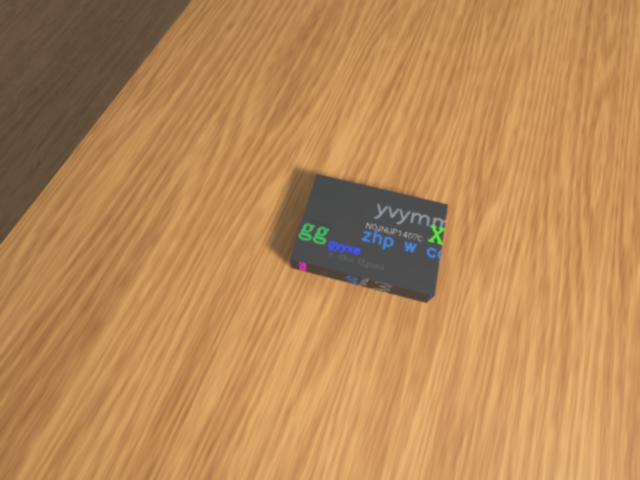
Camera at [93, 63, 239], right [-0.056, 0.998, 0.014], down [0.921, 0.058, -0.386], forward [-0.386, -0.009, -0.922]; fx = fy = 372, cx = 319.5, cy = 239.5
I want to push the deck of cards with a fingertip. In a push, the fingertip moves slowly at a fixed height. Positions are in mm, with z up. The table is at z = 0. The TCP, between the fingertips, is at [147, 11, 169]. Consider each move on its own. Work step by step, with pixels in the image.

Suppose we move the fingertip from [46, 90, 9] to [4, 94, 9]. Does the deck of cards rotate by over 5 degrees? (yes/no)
Center of mass: [369, 236]
Path: [362, 314] to [369, 251]
Looking along the push, its line passes 1 mm right of the center of mass.
That leaves almost no lever to turn it.
Answer: no

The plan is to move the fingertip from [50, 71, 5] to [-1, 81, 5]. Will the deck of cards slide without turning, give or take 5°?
Center of mass: [369, 236]
Path: [331, 320] to [350, 246]
Looking along the push, its line passes 11 mm left of the center of mass.
Pushing on the left turns it clockwise.
Answer: No.

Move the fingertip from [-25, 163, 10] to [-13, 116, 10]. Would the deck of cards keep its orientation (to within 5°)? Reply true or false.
Center of mass: [369, 236]
Path: [470, 218] to [403, 230]
The line of the push goes through the center of mass.
That leaves almost no lever to turn it.
Answer: true
